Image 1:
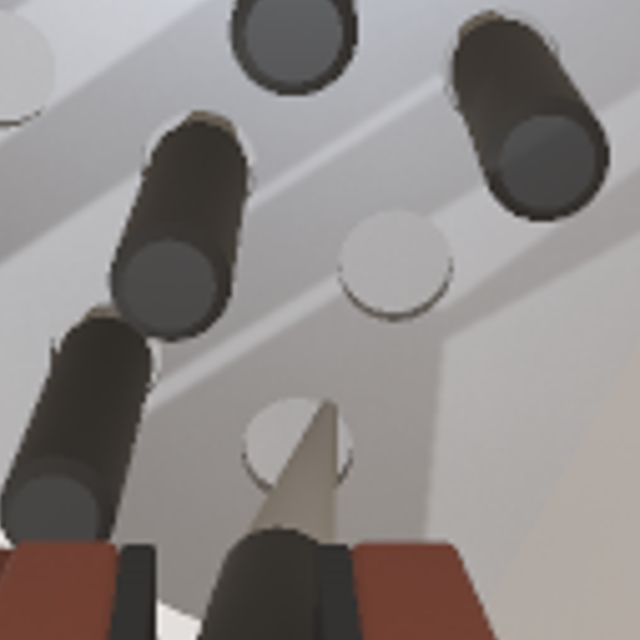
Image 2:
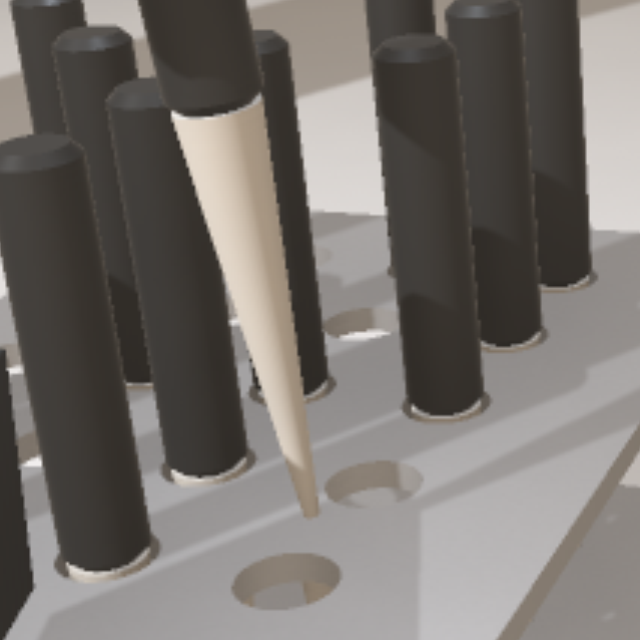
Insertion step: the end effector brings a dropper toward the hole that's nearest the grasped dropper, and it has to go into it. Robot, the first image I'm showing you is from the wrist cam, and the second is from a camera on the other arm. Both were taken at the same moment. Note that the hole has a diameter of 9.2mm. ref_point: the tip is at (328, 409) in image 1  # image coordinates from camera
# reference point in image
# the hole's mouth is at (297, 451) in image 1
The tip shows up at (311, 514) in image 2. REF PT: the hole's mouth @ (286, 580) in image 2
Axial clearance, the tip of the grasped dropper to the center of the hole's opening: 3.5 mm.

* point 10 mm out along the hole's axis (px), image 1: (296, 491)
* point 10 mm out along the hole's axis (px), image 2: (272, 476)
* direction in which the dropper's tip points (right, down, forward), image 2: [0.14, 0.90, 0.41]
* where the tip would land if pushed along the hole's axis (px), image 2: (316, 549)
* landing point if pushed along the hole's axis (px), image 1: (328, 396)
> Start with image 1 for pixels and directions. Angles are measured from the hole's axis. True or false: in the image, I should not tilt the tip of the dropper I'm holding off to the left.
False
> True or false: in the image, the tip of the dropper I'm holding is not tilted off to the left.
True
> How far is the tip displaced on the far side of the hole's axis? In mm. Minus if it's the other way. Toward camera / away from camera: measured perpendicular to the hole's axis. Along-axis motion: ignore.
-5
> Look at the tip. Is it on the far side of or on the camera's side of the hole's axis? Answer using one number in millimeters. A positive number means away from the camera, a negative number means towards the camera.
-5
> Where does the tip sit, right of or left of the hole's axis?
right
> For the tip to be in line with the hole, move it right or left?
left
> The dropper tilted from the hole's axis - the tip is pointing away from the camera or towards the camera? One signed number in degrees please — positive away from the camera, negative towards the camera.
0
